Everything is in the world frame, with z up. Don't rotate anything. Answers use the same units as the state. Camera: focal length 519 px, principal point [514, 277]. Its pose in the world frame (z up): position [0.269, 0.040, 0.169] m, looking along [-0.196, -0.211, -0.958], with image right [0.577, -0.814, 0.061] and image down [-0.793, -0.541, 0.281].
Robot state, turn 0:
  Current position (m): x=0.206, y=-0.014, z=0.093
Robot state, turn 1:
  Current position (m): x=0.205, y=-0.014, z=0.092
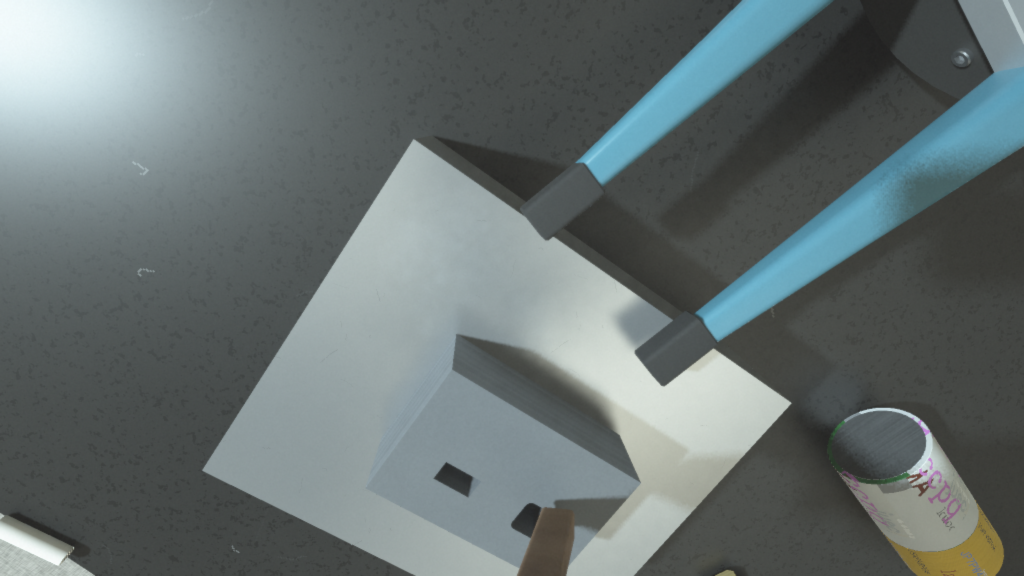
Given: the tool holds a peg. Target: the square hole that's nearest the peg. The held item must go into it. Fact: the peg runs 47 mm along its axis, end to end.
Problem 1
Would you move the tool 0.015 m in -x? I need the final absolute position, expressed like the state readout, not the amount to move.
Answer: x=0.190, y=-0.014, z=0.092
